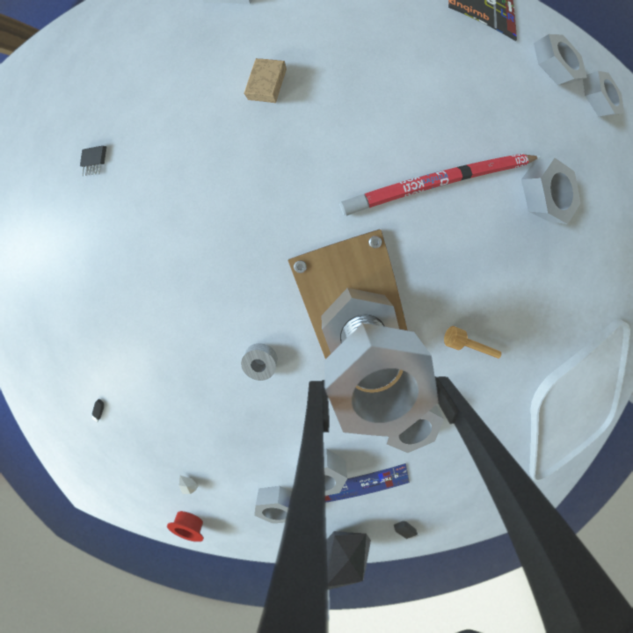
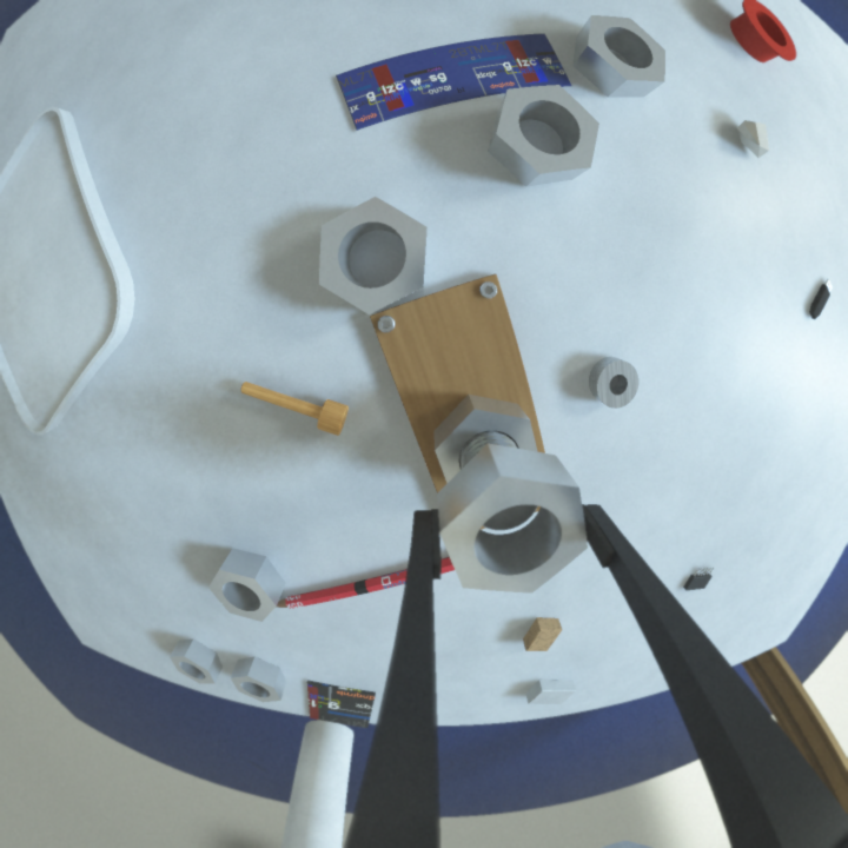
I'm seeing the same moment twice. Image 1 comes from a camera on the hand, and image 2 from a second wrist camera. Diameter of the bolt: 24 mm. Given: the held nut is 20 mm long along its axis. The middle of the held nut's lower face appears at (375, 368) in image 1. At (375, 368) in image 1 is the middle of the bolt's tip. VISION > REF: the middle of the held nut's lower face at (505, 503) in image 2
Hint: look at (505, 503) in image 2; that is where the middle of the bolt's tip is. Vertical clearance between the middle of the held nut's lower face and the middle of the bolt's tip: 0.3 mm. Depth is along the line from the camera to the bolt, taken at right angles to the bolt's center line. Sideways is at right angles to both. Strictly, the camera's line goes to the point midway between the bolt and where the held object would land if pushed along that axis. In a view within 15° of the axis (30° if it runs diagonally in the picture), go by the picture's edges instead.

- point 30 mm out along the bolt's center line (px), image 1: (390, 413)
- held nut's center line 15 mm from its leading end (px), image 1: (382, 389)
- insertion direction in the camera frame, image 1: [0.00, -0.35, 0.94]
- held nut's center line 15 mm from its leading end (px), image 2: (514, 530)
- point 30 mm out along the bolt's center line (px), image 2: (526, 565)
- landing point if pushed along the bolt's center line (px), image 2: (504, 502)
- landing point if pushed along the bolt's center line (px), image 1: (375, 368)
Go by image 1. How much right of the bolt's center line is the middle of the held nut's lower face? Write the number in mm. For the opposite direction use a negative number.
0.2
